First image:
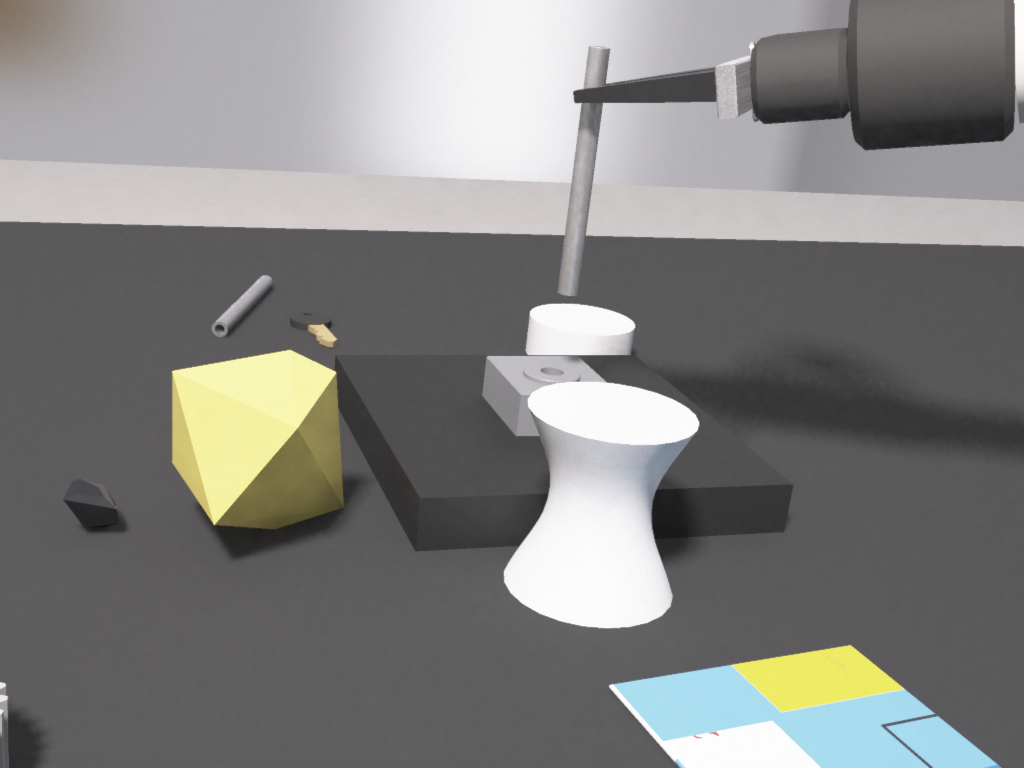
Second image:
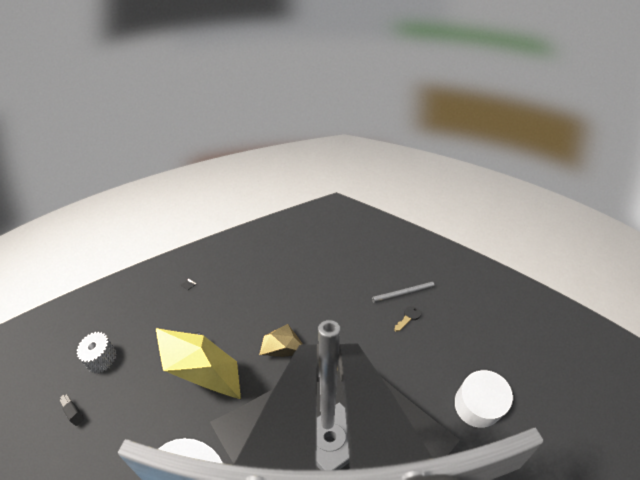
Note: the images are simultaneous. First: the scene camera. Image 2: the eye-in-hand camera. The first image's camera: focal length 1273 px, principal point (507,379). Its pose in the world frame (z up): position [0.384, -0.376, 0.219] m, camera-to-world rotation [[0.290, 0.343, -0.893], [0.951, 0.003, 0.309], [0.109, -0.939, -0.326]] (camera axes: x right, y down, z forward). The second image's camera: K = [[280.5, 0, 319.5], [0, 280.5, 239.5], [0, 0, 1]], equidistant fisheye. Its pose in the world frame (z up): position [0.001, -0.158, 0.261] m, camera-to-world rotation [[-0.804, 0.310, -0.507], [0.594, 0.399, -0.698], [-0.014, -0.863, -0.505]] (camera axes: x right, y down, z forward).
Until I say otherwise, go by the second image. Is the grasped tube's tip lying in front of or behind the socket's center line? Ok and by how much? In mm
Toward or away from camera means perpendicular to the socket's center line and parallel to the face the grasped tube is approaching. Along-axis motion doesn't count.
in front, 2.8 mm
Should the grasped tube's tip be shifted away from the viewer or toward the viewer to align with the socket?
away
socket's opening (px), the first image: (552,371)
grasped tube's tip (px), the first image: (567,293)
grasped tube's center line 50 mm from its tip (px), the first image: (585,157)
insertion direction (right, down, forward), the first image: [-0.11, 0.94, 0.33]
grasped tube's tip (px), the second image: (327,423)
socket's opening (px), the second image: (330,436)
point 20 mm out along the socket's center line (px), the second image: (330,426)
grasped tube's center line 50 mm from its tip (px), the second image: (328,383)
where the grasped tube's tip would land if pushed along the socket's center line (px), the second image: (327,440)
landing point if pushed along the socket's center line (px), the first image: (557,374)
